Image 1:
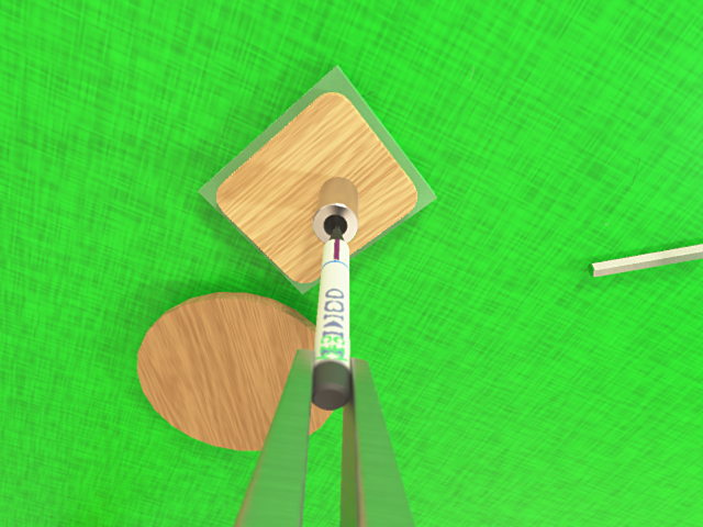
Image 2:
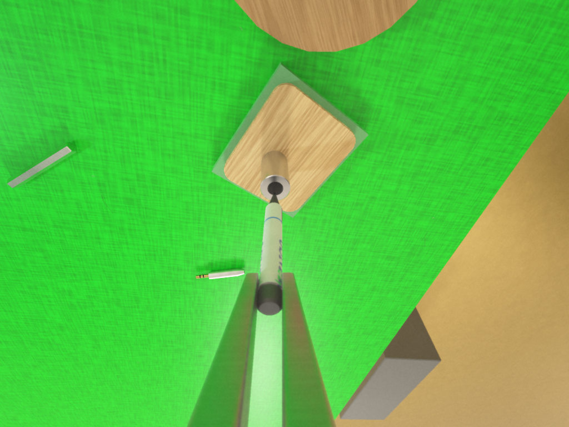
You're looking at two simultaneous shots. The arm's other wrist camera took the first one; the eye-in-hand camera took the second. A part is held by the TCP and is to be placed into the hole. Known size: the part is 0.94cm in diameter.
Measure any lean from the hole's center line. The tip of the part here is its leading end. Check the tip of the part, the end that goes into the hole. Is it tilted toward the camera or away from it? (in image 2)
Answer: Away from it
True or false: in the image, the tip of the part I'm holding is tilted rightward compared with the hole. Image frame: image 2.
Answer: True
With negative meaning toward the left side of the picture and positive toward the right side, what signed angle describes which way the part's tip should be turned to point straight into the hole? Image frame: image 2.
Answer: -2°
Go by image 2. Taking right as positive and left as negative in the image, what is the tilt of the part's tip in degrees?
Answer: 2°
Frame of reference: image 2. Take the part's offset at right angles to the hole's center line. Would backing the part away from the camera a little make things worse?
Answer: Yes
